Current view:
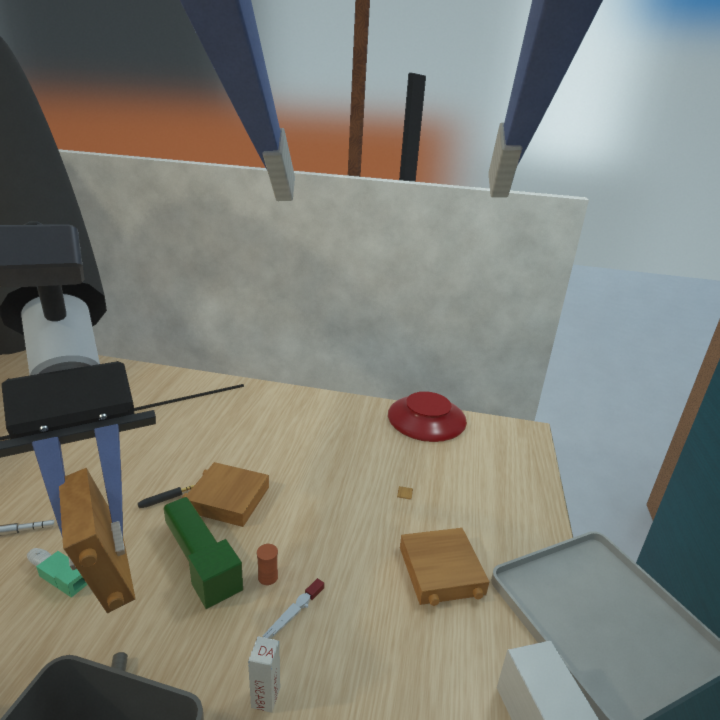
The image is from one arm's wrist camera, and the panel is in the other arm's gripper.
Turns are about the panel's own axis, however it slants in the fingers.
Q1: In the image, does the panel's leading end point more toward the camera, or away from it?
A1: toward

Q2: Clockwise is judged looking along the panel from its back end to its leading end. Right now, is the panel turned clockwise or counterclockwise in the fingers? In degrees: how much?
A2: clockwise, 12°

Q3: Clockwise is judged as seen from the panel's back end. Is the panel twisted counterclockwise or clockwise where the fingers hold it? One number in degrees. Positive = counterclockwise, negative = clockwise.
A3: -12

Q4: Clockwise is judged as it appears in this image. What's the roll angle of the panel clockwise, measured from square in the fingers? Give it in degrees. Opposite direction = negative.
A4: -12

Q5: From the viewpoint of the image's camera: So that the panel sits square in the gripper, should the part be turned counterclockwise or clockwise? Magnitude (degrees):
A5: clockwise, 12°
